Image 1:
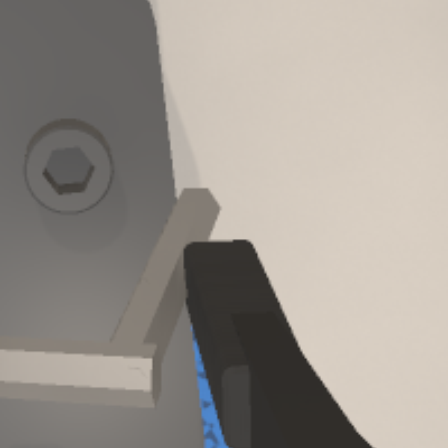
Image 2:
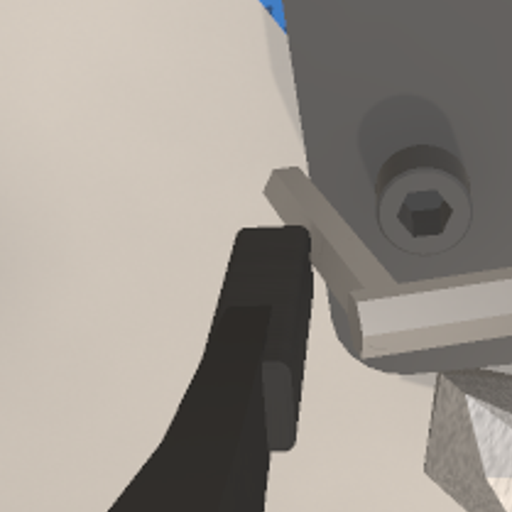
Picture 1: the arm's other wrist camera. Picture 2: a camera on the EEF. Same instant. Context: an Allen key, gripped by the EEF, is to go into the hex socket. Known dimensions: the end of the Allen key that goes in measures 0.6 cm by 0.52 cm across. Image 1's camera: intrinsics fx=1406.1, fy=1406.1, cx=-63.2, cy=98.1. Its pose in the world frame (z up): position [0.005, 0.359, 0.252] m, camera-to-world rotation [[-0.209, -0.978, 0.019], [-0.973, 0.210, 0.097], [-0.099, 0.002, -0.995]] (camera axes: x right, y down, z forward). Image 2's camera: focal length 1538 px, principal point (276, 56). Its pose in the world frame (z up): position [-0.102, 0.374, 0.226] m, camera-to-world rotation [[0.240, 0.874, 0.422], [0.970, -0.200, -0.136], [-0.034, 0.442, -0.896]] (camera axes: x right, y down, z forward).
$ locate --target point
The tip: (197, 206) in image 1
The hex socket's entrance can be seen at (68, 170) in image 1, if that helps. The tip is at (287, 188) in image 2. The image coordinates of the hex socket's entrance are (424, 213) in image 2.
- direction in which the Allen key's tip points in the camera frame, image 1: [0.32, -0.28, 0.91]
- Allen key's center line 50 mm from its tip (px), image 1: (119, 388)
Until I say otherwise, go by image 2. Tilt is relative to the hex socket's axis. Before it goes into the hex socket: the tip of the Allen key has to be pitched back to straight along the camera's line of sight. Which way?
Toward the lens
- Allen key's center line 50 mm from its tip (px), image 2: (396, 331)
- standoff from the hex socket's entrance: 0.19 cm
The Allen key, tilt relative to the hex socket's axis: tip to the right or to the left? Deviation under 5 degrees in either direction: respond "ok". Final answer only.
left
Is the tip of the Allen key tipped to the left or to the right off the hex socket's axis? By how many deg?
left, 14 degrees
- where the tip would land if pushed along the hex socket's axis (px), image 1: (195, 203)
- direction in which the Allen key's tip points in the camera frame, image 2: [-0.18, -0.16, 0.97]
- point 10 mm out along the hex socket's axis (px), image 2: (428, 251)
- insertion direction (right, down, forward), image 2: [0.05, -0.34, 0.94]
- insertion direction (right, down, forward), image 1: [0.08, -0.12, 0.99]
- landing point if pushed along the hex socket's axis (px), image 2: (287, 181)
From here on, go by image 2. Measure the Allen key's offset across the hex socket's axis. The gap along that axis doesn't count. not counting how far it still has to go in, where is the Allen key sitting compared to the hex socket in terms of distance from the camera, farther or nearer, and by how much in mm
nearer, 4.0 mm
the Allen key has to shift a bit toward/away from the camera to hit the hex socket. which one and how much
away, 4.0 mm
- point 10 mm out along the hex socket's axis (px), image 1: (69, 184)
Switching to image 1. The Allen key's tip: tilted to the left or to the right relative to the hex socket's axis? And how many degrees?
right, 14 degrees
